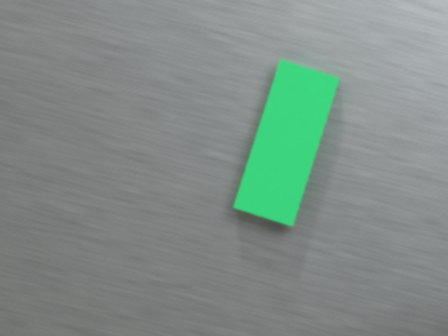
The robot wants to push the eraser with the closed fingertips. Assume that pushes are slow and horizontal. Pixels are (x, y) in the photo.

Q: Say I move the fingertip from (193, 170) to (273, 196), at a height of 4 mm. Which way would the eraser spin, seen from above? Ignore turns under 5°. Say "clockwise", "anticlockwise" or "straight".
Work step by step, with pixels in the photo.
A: In the photo, it goes mostly right.
The center of mass is at (287, 142).
The push's line passes below the center of mass.
Pushing right, below the center of mass, turns it counterclockwise.
Answer: anticlockwise
